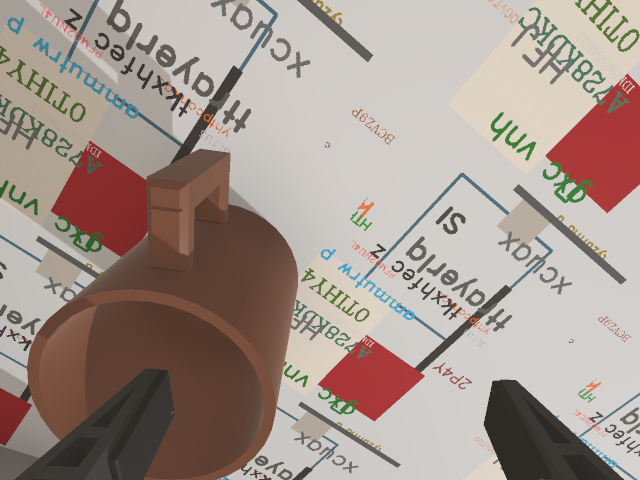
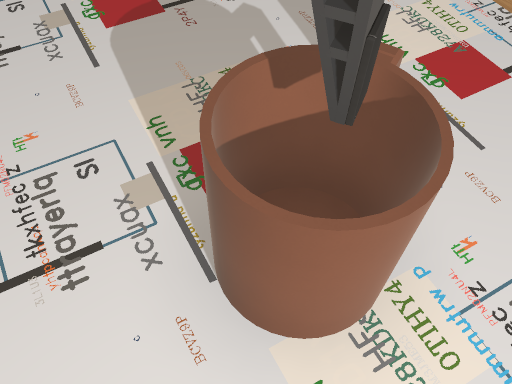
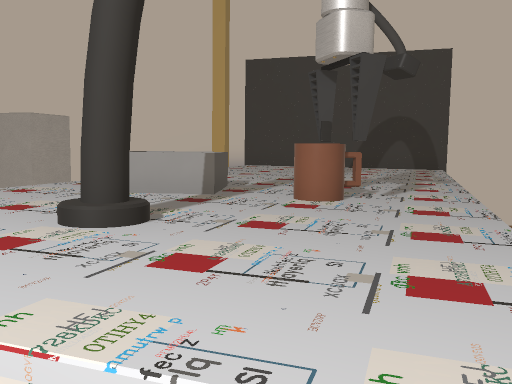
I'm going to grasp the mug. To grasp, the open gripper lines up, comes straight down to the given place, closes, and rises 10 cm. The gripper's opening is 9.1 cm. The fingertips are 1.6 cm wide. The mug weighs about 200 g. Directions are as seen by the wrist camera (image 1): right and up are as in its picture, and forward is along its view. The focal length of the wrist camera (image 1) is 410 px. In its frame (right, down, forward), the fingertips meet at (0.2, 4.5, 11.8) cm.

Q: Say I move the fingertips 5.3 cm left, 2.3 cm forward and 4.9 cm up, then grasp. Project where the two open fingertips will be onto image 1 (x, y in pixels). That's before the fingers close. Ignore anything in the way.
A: (44, 226) and (305, 232)

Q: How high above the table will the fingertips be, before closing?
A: 4.9 cm

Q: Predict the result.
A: It's held firmly, and lifts cleanly.
